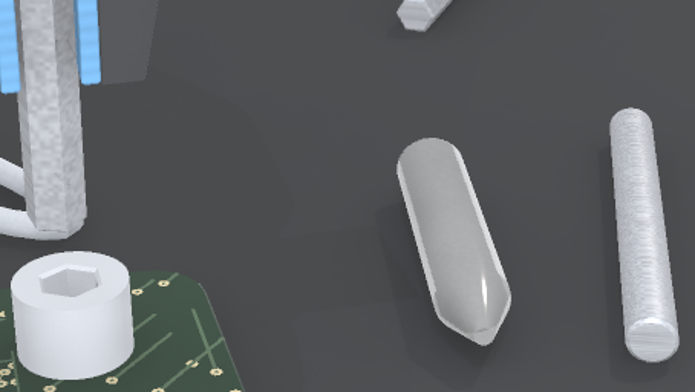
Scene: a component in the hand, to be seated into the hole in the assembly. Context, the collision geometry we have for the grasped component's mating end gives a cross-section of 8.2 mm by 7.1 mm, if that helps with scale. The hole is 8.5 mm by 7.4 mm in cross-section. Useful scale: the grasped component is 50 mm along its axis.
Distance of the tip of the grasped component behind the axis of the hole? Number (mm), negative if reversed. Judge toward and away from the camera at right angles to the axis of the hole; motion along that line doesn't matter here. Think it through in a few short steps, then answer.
Bottom at (56, 218), hole at (69, 280)
Gap along the axis ≈ 11.7 mm
Pushed straight in, it lands at (63, 295)
Its miss has a component of 14.3 px toward the viewer
Scale that way ≈ 3.62 px/mm
Offset = 14.3 / 3.62 = 4.0 mm
=> -4.0

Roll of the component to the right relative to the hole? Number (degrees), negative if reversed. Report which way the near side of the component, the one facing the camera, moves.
13

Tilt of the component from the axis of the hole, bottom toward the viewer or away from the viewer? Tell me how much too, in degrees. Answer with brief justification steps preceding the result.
Bottom at (56, 218)
30 mm back along its center line: (43, 19)
If it were straight, that would be at (38, 8)
The difference has a component of 9.4 px toward the viewer
At about 2.75 px/mm, that's 9.4 / 2.75 = 3.4 mm
Its upper end leans asin(3.4 / 30) = 7° that way, so its bottom points away from the viewer
=> 7 degrees away
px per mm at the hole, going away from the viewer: 3.6
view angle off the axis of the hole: 61 degrees
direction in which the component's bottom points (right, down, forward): [0.04, 0.88, 0.47]
